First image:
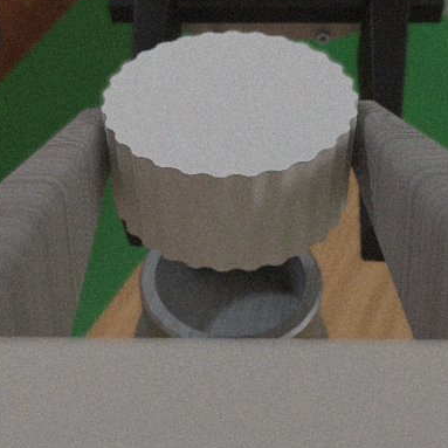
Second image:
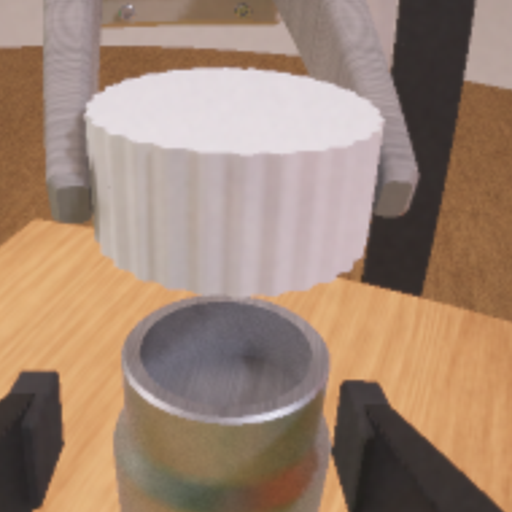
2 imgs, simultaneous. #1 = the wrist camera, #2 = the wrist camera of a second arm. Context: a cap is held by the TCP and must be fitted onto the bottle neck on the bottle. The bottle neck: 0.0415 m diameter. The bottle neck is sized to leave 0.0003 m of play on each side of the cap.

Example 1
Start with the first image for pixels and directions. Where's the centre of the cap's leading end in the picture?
[228, 184]
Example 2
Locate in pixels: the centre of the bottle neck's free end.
[229, 274]
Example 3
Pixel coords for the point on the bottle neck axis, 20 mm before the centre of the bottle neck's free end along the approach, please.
[228, 210]
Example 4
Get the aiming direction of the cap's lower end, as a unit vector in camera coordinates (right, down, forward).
[0.09, 0.79, 0.60]
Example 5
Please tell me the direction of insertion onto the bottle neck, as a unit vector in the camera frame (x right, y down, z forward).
[0.09, 0.79, 0.60]
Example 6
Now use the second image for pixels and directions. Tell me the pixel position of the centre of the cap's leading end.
[230, 225]
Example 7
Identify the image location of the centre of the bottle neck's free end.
[226, 348]
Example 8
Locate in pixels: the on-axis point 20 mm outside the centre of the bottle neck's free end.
[229, 260]
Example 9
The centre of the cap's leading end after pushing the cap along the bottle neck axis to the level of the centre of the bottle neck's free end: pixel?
[225, 348]
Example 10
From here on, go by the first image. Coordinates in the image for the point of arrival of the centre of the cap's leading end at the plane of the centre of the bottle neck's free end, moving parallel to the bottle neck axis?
[229, 274]
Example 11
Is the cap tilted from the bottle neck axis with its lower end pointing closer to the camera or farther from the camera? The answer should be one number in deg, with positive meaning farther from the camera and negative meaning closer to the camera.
0.1
